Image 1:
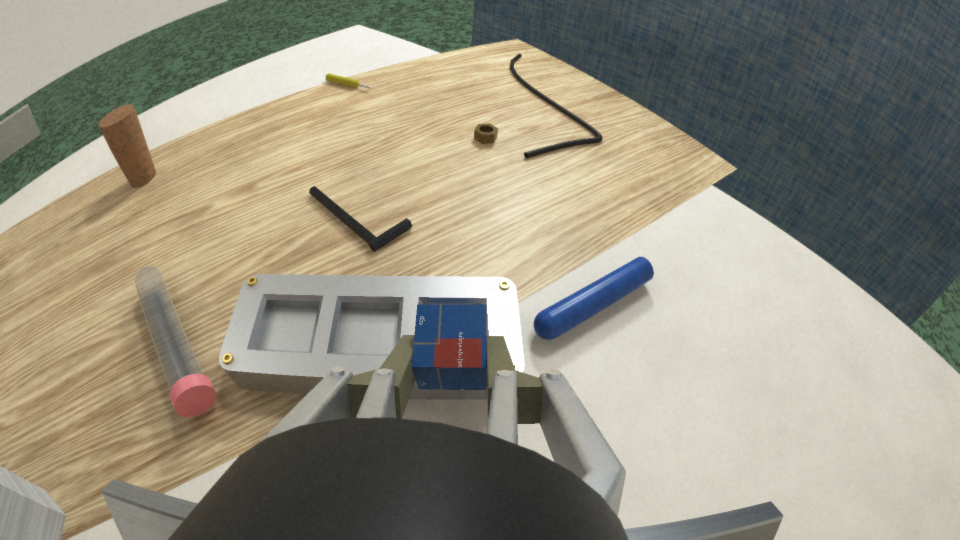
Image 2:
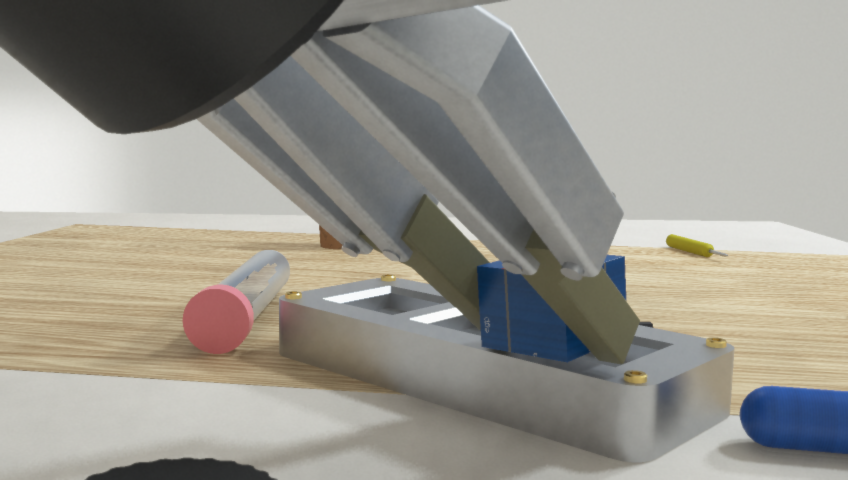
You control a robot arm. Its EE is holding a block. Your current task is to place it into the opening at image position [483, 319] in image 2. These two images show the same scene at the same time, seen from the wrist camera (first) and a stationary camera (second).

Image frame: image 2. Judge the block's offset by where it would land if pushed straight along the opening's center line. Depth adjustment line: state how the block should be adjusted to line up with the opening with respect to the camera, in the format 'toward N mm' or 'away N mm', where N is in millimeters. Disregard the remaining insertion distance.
away 38.7 mm

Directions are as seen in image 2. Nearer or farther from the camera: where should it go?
farther

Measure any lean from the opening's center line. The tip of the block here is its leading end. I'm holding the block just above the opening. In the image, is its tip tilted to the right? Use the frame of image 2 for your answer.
Yes

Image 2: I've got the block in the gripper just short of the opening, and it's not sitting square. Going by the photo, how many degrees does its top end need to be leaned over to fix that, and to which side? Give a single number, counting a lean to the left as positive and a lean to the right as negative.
-5°

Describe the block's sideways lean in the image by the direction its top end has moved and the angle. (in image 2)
Left, 5°

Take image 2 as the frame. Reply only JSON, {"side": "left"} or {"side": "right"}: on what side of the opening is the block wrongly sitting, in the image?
{"side": "right"}

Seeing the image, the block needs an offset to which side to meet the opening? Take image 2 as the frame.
The left

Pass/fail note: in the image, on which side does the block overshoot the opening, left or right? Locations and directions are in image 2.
Right
